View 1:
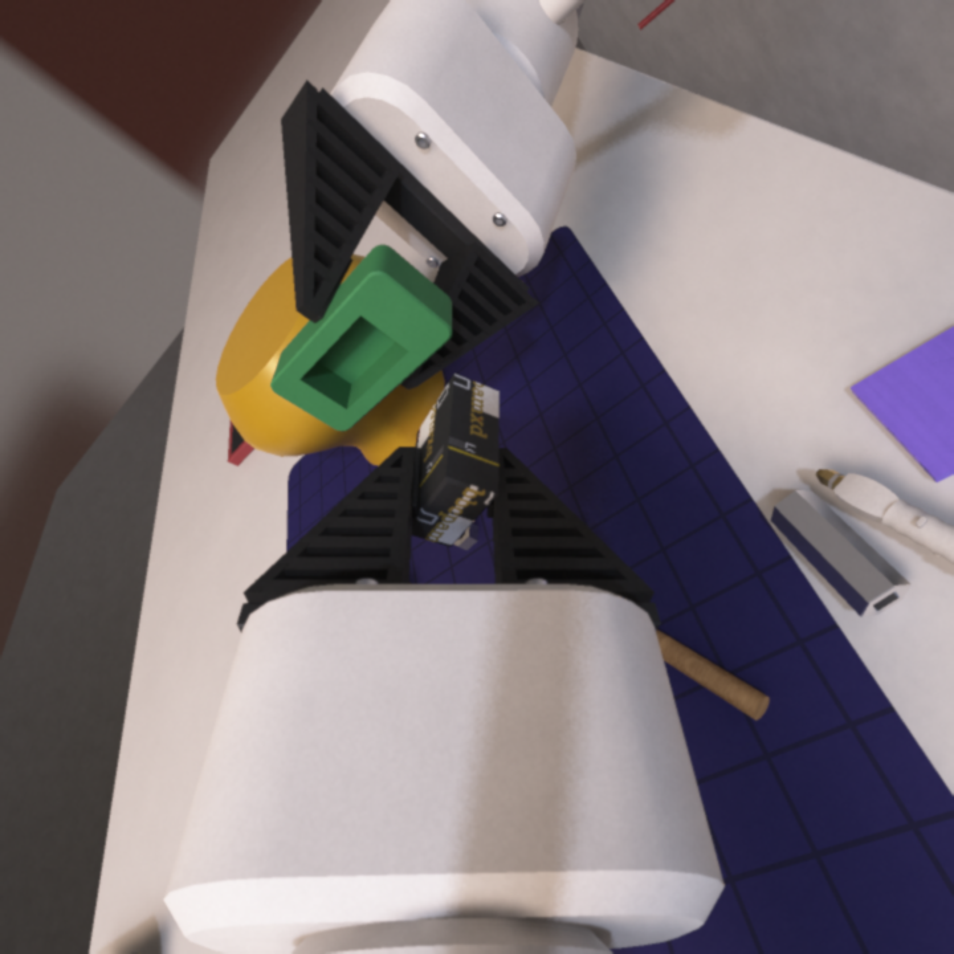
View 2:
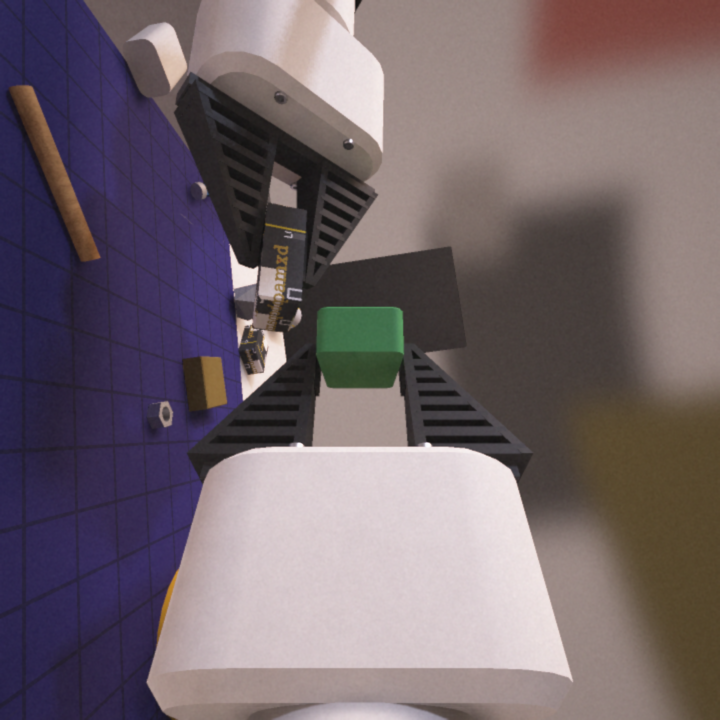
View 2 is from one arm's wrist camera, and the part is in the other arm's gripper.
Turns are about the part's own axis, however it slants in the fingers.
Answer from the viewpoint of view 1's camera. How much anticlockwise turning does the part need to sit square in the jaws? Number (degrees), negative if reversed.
25
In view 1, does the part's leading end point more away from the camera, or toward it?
away
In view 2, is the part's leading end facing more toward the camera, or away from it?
toward
